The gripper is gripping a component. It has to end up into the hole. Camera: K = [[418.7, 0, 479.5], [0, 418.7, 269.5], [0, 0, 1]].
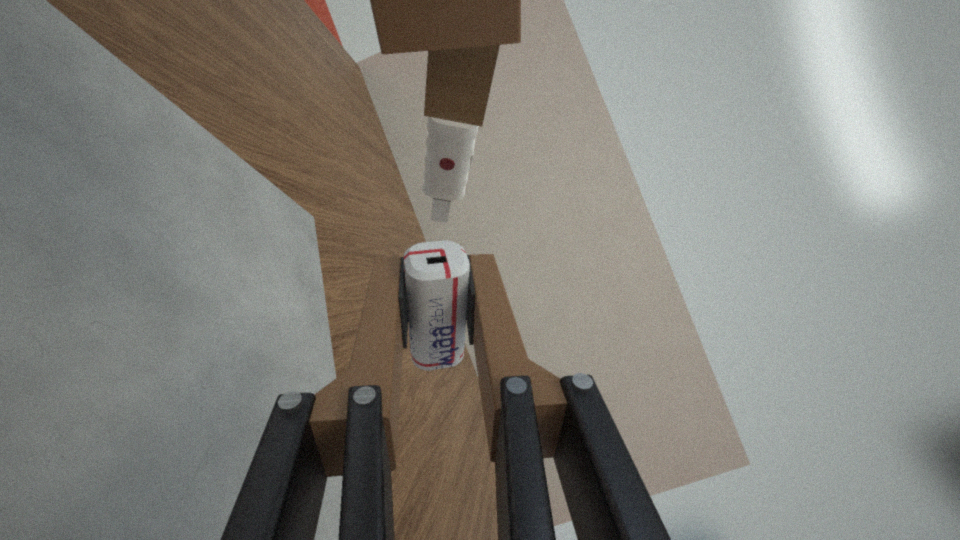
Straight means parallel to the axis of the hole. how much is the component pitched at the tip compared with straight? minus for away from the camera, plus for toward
-18°

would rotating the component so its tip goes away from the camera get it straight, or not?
no

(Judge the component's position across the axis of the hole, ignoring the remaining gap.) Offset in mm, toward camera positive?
-5.3 mm

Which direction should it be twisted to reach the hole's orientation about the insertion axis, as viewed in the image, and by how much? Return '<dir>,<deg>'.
counterclockwise,16

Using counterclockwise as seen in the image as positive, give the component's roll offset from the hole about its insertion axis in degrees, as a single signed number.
-16

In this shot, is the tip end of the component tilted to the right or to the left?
It's tilted to the left.

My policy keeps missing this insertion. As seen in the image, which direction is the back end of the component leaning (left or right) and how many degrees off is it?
Right, 5 degrees

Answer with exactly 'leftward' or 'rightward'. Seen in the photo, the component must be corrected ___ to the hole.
leftward
